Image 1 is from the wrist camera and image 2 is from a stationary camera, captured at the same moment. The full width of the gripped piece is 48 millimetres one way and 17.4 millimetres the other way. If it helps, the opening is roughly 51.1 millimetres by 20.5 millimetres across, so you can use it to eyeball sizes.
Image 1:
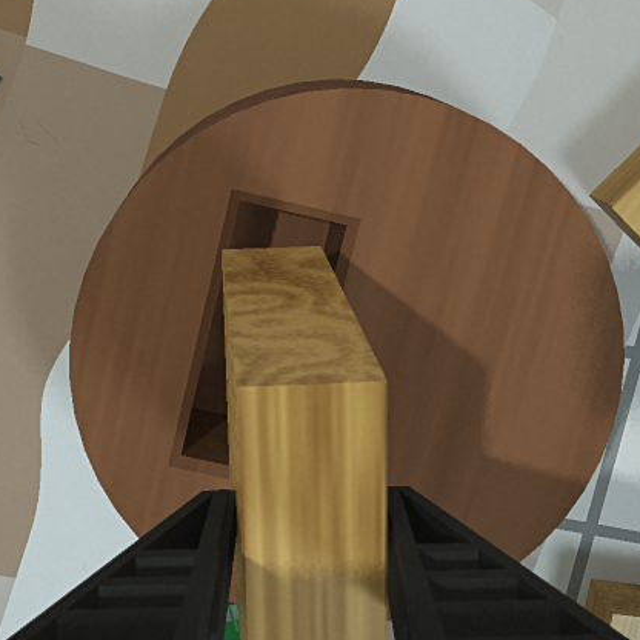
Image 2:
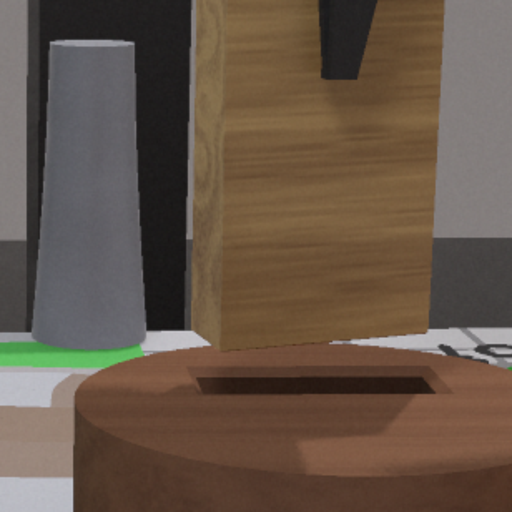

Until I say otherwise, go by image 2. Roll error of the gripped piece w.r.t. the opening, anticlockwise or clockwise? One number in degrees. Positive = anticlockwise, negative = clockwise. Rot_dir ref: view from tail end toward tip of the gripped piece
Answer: 15
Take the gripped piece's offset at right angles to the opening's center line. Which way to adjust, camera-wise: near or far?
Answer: Far.
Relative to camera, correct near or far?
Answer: Far
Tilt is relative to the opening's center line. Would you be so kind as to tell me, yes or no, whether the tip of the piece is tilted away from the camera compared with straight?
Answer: Yes
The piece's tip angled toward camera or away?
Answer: away
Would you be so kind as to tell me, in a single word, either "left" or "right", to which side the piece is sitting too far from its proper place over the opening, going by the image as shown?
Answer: left
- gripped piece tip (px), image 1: [274, 377]
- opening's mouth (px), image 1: [262, 345]
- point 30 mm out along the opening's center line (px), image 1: [264, 391]
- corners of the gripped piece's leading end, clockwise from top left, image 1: [221, 249], [320, 245], [324, 499], [230, 503]
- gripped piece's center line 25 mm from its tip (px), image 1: [284, 425]
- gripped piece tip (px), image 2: [309, 332]
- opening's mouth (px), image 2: [316, 379]
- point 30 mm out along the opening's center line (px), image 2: [322, 245]
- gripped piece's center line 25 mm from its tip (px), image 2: [312, 219]
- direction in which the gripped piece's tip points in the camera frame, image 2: [0.00, 0.96, 0.27]
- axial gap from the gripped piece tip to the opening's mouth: 11.3 mm
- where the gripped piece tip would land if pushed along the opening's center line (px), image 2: [307, 382]
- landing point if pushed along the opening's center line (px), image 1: [273, 361]
